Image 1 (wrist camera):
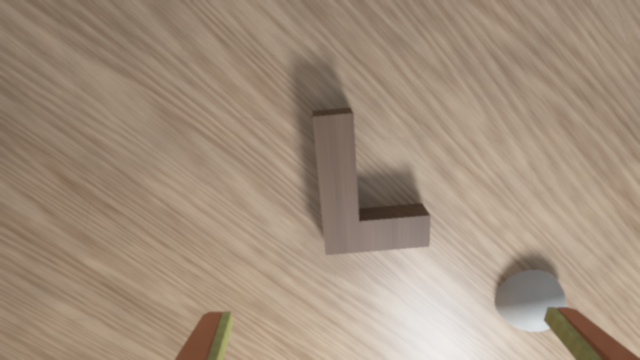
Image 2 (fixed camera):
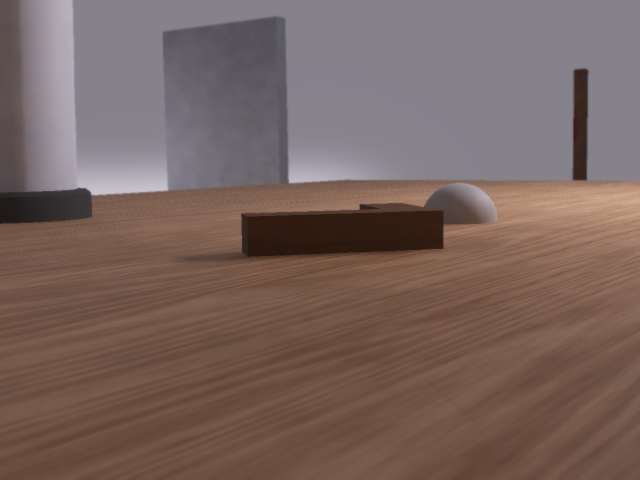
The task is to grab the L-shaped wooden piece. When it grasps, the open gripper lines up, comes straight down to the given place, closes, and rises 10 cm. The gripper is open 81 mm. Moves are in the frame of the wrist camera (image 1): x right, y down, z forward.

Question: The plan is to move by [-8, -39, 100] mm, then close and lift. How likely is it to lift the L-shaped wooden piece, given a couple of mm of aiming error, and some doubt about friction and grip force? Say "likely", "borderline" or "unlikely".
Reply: unlikely
